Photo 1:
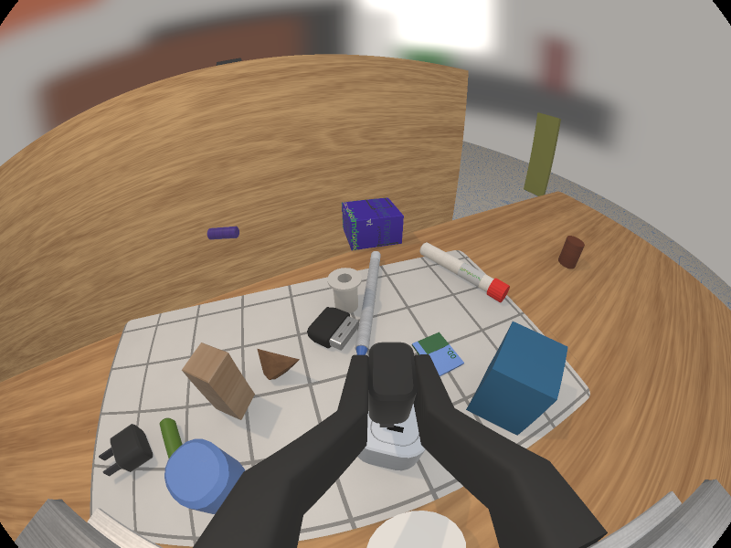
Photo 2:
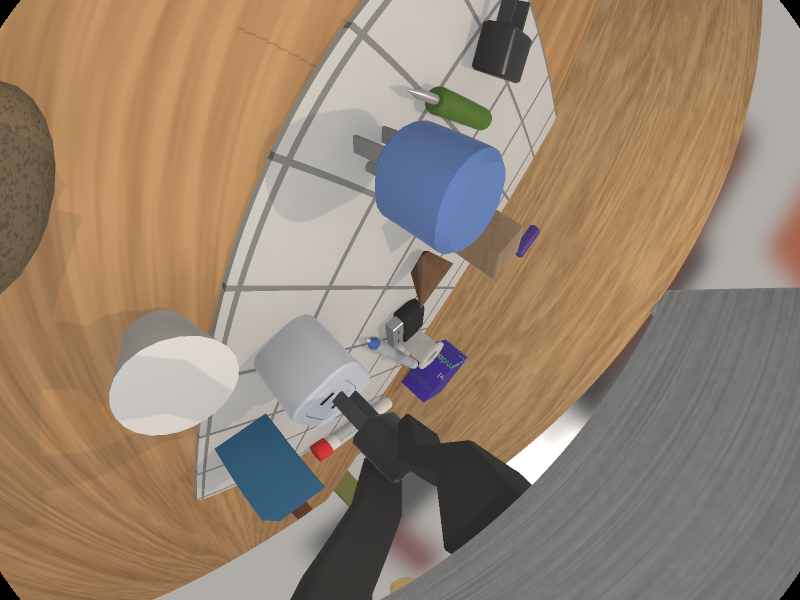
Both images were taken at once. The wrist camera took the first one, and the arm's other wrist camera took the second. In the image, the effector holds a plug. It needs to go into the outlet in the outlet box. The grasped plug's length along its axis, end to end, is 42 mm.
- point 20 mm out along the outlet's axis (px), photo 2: (363, 434)
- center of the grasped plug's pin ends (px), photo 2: (344, 395)
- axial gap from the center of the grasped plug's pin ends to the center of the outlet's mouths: 2.3 mm

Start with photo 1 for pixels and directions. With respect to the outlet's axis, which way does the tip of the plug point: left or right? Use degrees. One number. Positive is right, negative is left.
0
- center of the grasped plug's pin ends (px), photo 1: (386, 413)
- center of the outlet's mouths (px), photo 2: (332, 401)
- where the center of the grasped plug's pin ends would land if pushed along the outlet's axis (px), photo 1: (386, 415)
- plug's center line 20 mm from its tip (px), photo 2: (375, 428)
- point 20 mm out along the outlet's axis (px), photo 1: (402, 398)
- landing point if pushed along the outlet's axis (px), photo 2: (340, 391)

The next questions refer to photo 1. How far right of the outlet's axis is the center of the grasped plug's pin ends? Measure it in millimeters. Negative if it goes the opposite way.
-5.8
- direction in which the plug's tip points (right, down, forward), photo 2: [-0.70, -0.58, 0.41]

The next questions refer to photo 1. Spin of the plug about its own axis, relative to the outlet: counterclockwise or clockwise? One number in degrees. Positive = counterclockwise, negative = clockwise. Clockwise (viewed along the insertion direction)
+15

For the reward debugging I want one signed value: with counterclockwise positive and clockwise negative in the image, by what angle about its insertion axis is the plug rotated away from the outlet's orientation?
15°
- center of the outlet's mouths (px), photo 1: (398, 416)
